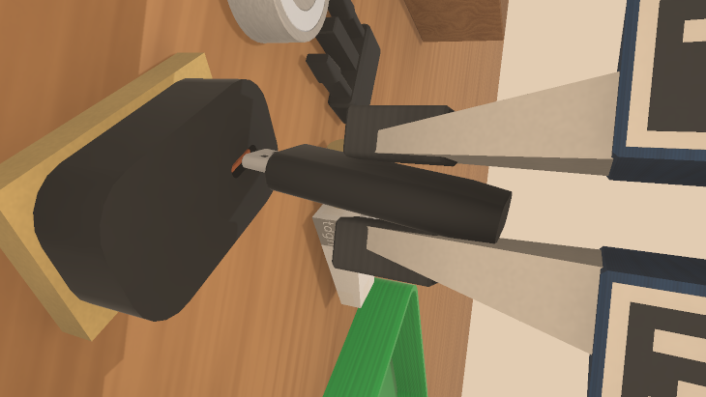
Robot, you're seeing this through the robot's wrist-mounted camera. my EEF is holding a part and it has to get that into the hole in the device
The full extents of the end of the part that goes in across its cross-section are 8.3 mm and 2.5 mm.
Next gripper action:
Swing the part's tail end 7° toward the top of the picture, pivoting on its tip. Twist it 22° anticlockwise, as seen from its tail end. Move the part 1 mm toward the bottom of the picture and 1 mm toward the viewer. Then slide it straight in.

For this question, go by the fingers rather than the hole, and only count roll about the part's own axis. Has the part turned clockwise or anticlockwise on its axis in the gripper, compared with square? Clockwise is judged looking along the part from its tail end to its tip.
Anticlockwise

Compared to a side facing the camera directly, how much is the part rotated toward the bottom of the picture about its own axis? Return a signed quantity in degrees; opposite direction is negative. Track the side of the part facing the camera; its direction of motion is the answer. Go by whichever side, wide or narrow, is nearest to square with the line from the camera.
18

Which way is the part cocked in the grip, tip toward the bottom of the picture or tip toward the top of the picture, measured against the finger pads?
Up

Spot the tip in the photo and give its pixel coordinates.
(254, 157)

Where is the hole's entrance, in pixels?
(244, 161)

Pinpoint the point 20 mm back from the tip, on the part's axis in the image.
(353, 181)

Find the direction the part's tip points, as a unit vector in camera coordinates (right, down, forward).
[-0.88, -0.22, 0.42]

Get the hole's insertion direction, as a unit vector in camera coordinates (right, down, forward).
[-0.91, -0.10, 0.40]

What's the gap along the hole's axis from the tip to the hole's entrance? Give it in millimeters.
1 mm

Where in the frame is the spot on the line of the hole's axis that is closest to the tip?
(251, 161)

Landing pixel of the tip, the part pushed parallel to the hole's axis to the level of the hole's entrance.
(248, 156)
